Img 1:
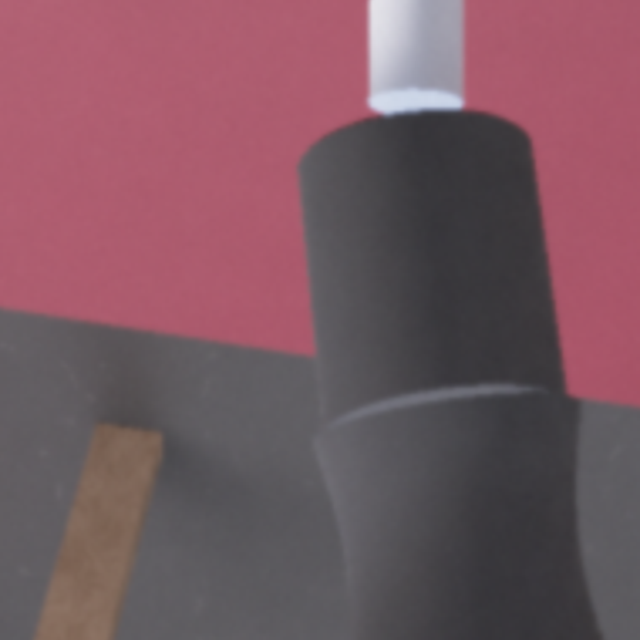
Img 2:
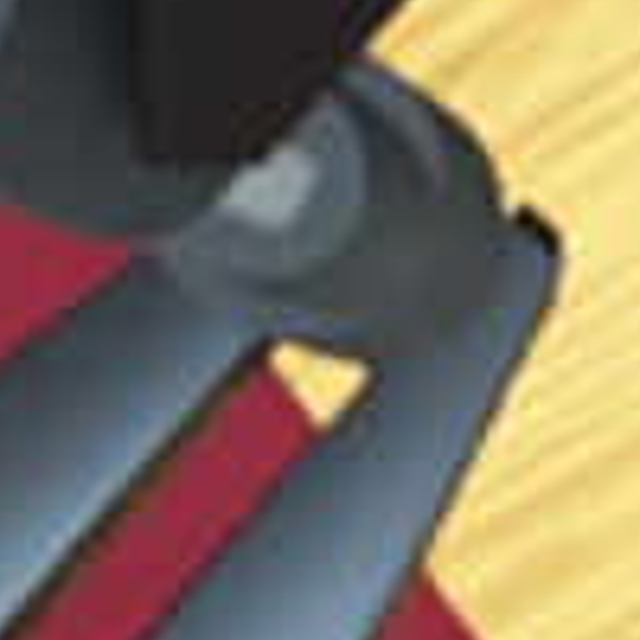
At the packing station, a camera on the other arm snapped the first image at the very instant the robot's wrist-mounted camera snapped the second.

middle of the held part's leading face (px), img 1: [415, 155]
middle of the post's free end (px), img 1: [416, 103]
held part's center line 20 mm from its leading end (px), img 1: [450, 453]
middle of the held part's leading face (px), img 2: [371, 226]
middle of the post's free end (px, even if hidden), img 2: [373, 234]
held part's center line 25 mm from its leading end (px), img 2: [258, 167]
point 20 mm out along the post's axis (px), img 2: [359, 181]
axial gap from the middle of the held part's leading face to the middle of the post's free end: 3.5 mm
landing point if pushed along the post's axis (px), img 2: [373, 235]
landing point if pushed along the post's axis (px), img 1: [415, 103]

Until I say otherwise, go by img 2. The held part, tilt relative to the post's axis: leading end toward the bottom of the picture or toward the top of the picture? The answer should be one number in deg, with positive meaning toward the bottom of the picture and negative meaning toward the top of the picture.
-1

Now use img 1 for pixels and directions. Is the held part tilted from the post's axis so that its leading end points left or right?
left

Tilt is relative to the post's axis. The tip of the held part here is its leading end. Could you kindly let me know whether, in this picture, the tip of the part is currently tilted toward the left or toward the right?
The tip is tilted toward the left.

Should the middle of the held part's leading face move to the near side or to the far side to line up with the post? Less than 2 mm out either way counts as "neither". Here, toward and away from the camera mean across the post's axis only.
neither
